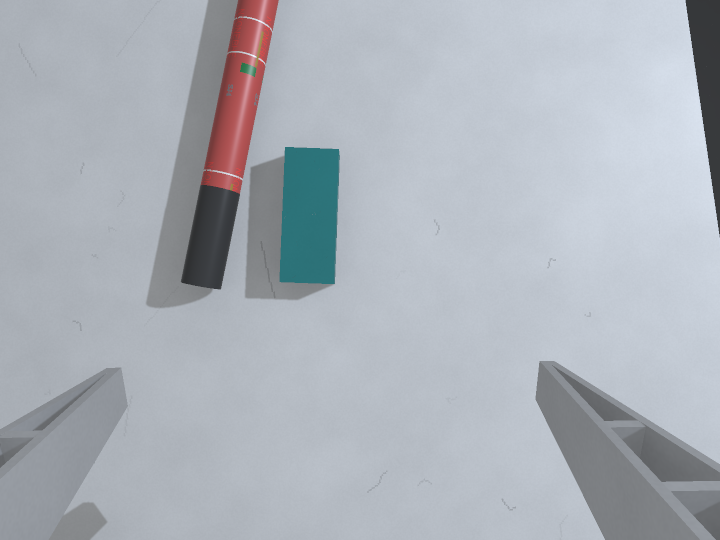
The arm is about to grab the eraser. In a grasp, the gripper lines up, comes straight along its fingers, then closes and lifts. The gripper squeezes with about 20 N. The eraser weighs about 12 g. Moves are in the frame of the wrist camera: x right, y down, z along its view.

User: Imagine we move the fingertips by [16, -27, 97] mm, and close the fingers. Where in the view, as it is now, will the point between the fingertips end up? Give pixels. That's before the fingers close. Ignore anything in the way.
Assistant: [382, 268]

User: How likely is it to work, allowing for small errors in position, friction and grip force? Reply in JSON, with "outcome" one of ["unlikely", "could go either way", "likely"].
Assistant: {"outcome": "unlikely"}

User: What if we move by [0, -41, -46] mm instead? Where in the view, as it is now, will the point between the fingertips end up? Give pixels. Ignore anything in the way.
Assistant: [314, 159]

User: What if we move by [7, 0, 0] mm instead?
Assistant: [363, 383]

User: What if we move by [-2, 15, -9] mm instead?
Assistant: [319, 465]

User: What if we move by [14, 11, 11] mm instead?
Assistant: [389, 417]

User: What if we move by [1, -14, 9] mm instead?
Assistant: [339, 317]
